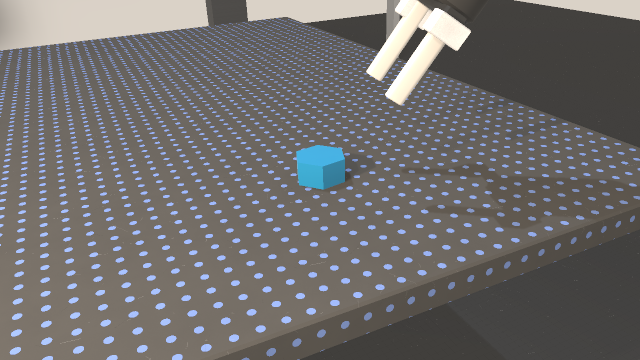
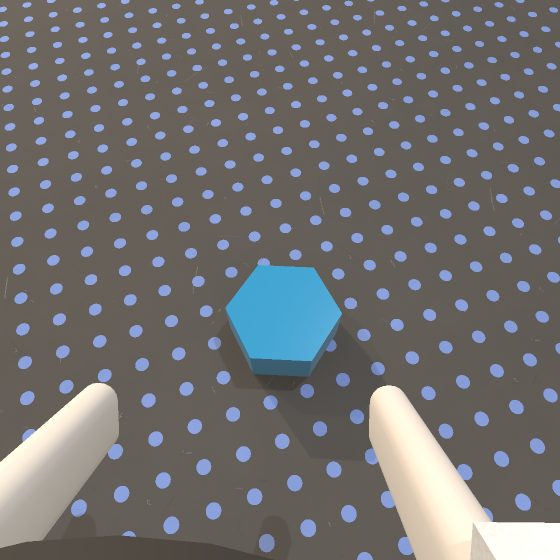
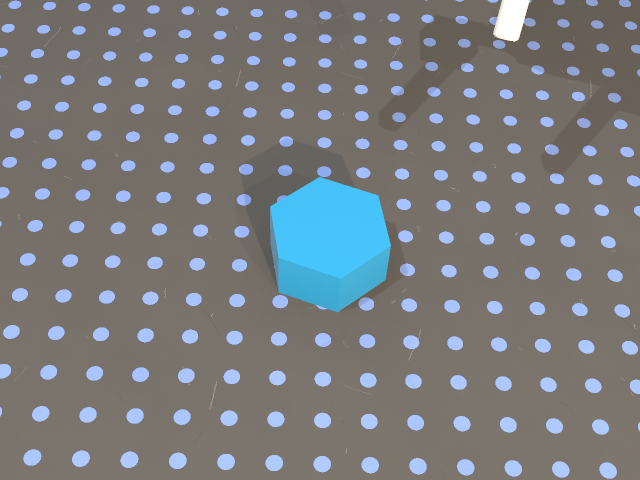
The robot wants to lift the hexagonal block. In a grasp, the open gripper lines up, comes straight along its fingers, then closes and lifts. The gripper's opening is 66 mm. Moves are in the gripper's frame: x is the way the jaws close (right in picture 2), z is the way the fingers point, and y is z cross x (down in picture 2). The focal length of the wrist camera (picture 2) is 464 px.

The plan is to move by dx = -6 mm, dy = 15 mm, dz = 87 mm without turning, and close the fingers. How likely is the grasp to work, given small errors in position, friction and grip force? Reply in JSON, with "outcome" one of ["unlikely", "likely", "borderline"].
{"outcome": "unlikely"}
